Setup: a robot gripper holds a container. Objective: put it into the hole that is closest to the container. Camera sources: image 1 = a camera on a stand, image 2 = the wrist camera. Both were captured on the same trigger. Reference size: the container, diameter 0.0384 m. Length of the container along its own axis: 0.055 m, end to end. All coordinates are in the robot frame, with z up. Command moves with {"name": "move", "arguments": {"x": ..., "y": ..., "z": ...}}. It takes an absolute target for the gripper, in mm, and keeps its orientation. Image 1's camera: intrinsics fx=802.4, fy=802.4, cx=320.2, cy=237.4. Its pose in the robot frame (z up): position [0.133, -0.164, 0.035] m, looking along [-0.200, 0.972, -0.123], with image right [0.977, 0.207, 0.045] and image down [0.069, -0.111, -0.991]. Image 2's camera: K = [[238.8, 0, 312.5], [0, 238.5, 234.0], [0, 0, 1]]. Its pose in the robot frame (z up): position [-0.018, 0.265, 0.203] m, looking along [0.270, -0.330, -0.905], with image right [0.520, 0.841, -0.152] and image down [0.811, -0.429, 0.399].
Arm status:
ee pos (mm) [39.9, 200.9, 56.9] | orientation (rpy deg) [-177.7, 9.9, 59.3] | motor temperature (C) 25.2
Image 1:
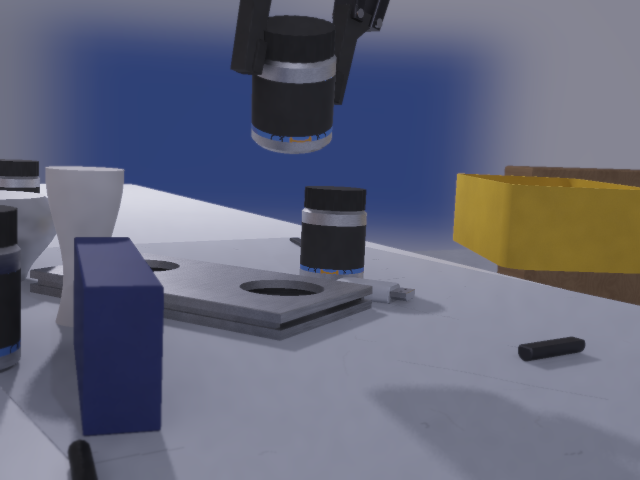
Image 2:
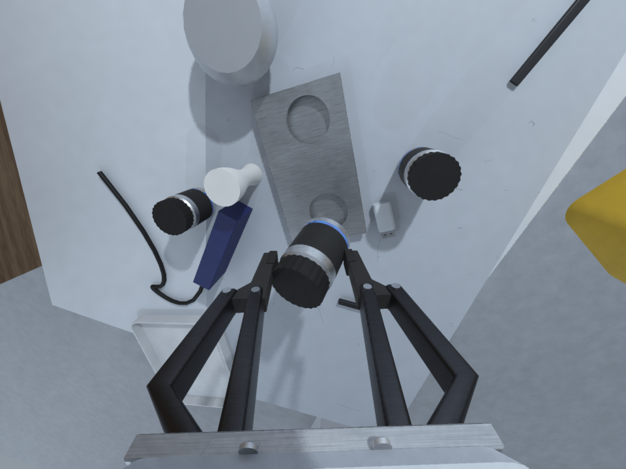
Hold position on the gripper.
{"name": "move", "arguments": {"x": 39.9, "y": 200.9, "z": 56.9}}
